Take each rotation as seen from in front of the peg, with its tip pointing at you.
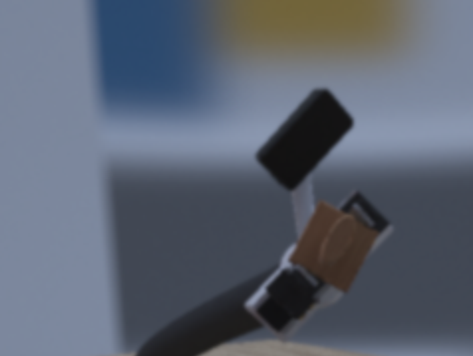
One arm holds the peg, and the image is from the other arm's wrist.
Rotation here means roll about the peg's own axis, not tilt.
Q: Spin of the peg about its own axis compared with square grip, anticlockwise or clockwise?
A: anticlockwise
